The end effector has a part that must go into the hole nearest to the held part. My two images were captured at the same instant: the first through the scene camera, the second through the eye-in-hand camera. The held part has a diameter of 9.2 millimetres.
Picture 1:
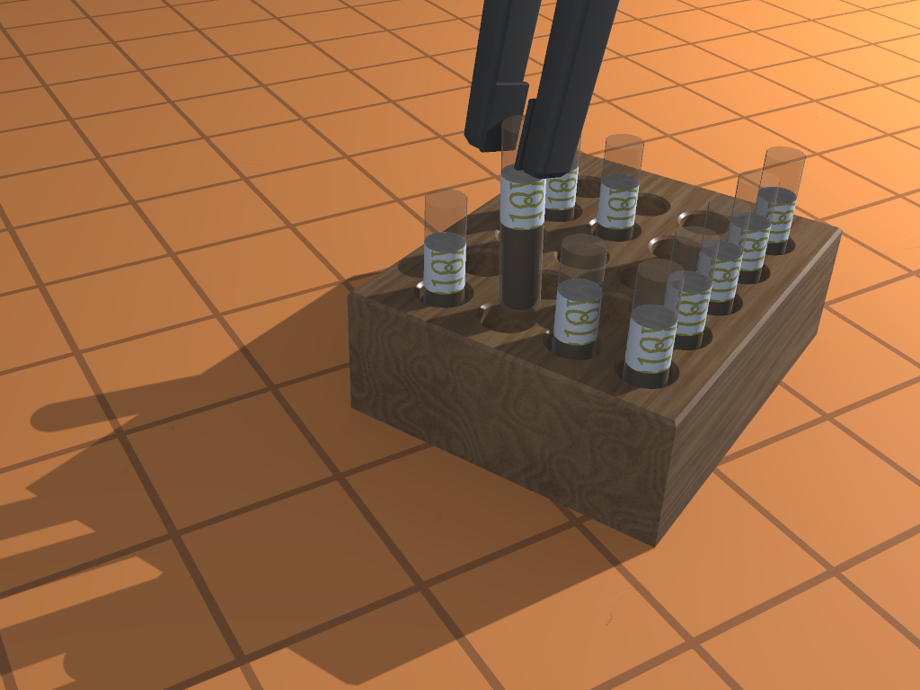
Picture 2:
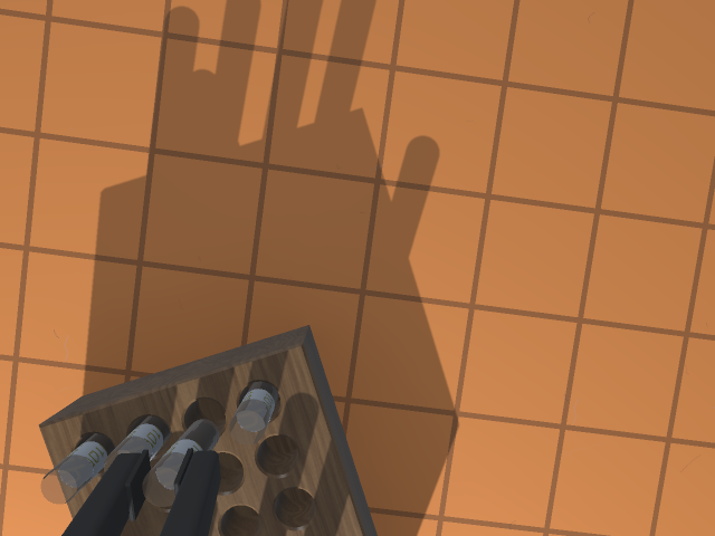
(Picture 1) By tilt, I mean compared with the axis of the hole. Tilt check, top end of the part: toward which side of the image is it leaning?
Left
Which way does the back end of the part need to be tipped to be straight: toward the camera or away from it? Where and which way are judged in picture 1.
The back end needs to be tipped away from the camera.
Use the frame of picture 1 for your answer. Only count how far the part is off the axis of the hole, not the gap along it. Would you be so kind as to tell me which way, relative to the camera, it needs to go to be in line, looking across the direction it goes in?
Toward the camera
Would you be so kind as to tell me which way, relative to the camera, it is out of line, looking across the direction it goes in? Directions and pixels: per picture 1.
Away from the camera
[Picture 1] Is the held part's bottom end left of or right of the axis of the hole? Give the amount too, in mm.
Right, 2.5 mm
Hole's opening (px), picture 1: [507, 316]
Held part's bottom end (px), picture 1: [519, 304]
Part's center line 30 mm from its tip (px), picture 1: [523, 182]
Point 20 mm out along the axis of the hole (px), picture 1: [512, 235]
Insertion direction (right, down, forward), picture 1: [-0.03, 0.83, 0.56]
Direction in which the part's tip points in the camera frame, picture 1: [0.01, 0.81, 0.59]
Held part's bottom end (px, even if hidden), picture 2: [204, 433]
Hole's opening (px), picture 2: [204, 419]
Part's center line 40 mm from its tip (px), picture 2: [166, 482]
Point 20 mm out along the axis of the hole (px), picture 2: [187, 442]
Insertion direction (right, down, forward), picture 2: [-0.03, -0.08, 1.00]
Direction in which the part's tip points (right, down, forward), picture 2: [-0.02, -0.03, 1.00]
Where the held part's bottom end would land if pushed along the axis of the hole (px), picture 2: [205, 432]
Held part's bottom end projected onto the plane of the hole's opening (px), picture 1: [519, 310]
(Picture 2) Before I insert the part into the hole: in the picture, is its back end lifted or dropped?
Lifted
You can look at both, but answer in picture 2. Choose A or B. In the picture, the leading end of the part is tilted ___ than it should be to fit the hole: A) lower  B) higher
A
